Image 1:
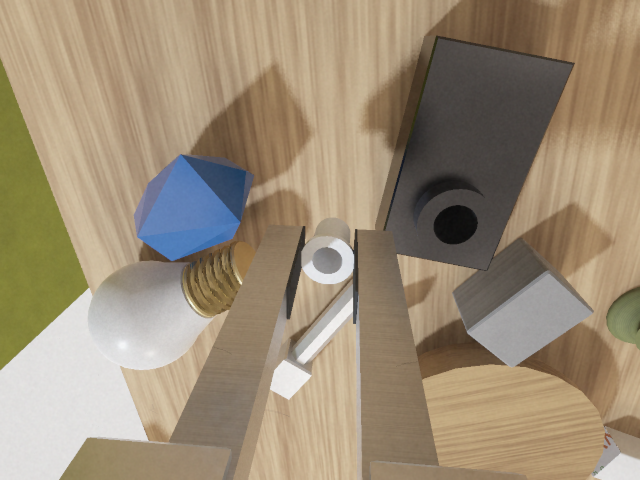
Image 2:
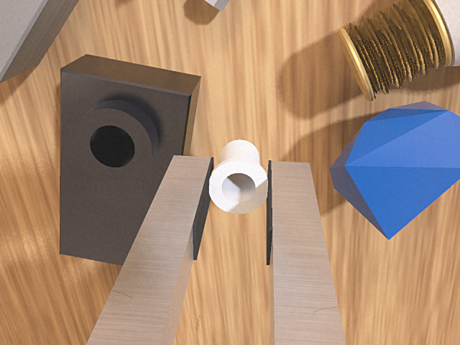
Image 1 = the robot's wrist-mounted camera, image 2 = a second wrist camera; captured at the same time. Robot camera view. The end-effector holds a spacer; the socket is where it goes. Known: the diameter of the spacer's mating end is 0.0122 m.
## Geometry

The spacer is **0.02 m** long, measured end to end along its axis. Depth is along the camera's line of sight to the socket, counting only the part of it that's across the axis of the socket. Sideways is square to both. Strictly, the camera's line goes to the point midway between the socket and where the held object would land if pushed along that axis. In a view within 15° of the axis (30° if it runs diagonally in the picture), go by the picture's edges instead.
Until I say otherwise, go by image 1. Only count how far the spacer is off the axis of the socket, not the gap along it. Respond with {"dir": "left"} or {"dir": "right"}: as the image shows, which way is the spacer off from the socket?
{"dir": "left"}
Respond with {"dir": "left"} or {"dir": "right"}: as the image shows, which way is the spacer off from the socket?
{"dir": "left"}
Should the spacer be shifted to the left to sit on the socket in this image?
No
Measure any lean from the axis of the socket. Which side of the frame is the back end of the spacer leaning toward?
Left
